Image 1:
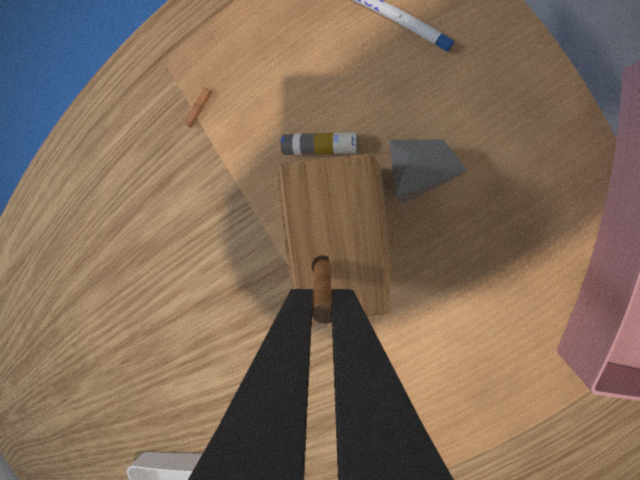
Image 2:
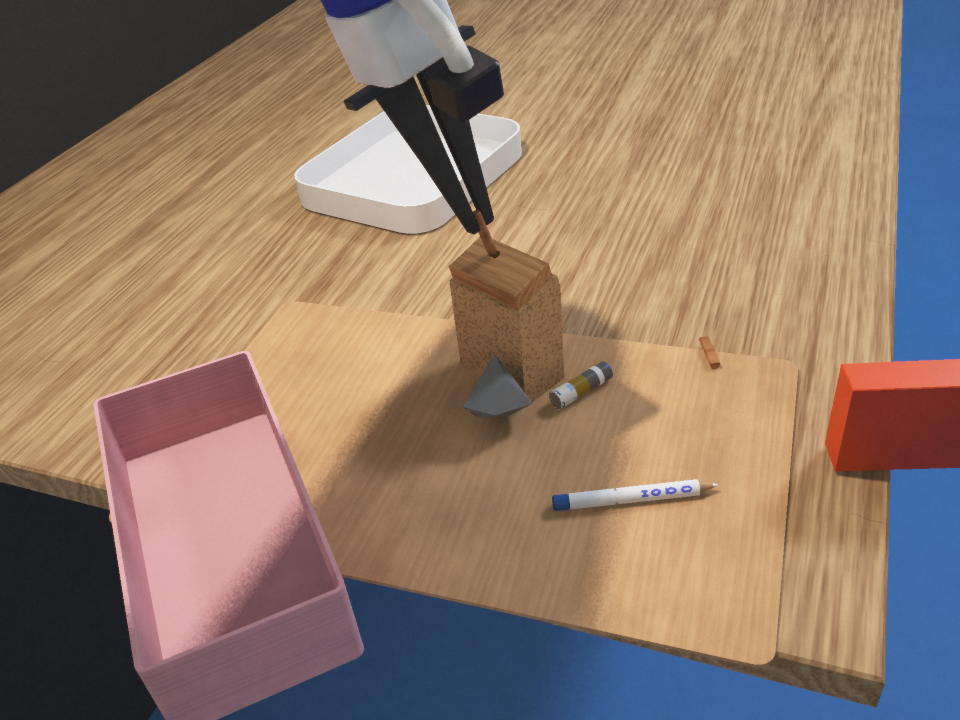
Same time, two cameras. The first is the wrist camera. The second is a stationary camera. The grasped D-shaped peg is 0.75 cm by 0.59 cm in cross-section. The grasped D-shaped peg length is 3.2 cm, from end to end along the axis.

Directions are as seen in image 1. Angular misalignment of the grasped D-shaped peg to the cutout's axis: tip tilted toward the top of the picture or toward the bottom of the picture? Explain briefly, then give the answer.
Tip at (324, 268)
30 mm back along its center line: (324, 309)
If it were straight, that would be at (328, 288)
The difference has a component of 21.7 px toward the bottom of the picture
At about 3.3 px/mm, that's 21.7 / 3.3 = 6.6 mm
Its back end leans asin(6.6 / 30) = 13° that way, so its tip points toward the top of the picture
Final answer: up
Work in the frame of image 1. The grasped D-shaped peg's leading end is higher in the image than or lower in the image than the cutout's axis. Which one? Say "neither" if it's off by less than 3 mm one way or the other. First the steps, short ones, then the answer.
Tip at (324, 268), cutout at (323, 266)
Gap along the axis ≈ 2.0 mm
Pushed straight in, it lands at (323, 267)
Its miss has a component of 1.4 px toward the bottom of the picture
Scale that way ≈ 2.59 px/mm
Offset = 1.4 / 2.59 = 0.5 mm
Final answer: neither
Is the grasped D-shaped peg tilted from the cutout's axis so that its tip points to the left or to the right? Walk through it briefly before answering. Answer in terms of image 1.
Tip at (324, 268)
30 mm back along its center line: (324, 309)
If it were straight, that would be at (328, 288)
The difference has a component of 3.6 px to the left
At about 3.45 px/mm, that's 3.6 / 3.45 = 1.0 mm
Its back end leans asin(1.0 / 30) = 2° that way, so its tip points to the right
Final answer: right
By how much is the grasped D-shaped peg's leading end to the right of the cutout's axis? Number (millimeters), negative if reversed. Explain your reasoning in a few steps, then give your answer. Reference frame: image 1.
Tip at (324, 268), cutout at (323, 266)
Gap along the axis ≈ 2.0 mm
Pushed straight in, it lands at (323, 267)
Its miss has a component of 0.8 px to the right
Scale that way ≈ 2.64 px/mm
Offset = 0.8 / 2.64 = 0.3 mm
Final answer: +0.3
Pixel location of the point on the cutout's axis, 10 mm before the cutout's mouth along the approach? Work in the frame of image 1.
(324, 271)
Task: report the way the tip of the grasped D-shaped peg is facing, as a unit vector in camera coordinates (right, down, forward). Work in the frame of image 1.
[0.00, -0.33, 0.94]
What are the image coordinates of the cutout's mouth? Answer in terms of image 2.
(493, 254)
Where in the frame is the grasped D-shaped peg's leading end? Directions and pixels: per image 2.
(492, 252)
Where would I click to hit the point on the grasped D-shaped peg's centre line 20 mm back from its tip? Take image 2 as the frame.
(481, 228)
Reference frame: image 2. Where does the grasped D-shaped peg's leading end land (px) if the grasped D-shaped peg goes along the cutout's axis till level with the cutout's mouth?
(492, 254)
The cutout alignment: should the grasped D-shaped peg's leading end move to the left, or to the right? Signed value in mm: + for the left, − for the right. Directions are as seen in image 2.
-0.5
